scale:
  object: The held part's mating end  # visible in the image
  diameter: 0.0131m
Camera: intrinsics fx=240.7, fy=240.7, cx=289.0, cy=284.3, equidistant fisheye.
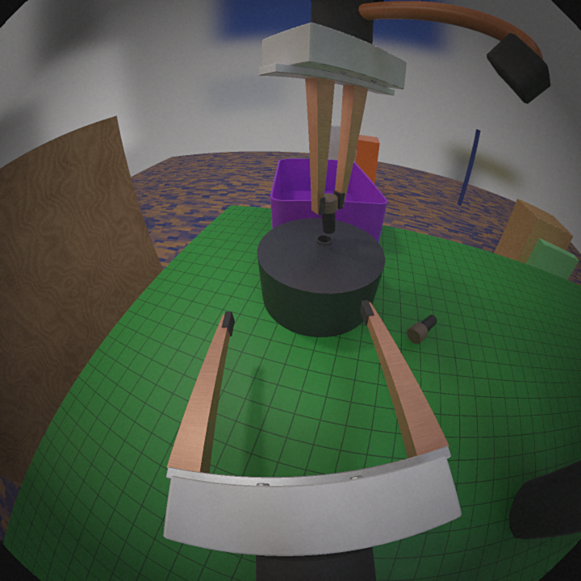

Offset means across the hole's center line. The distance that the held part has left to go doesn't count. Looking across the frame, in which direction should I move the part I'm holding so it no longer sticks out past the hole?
To the left.
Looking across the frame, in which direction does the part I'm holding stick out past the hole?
To the right.
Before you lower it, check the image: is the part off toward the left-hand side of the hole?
No
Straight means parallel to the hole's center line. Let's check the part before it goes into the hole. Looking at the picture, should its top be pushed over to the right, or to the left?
Right
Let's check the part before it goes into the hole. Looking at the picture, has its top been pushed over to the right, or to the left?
Left
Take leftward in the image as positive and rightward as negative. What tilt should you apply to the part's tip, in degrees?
7°
